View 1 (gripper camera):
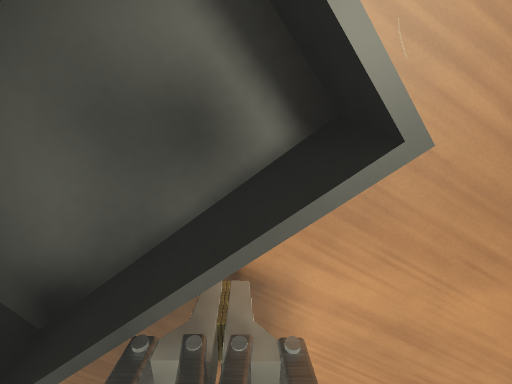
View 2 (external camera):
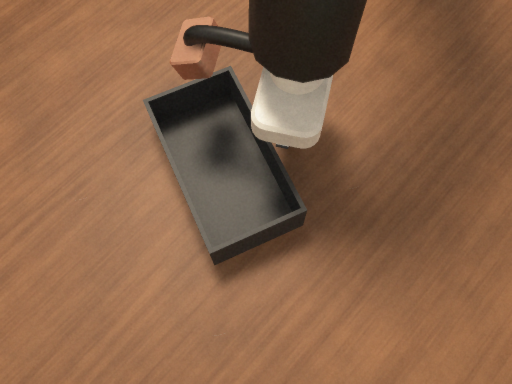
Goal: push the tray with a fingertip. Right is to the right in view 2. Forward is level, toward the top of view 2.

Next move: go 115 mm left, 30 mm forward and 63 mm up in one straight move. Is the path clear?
No.
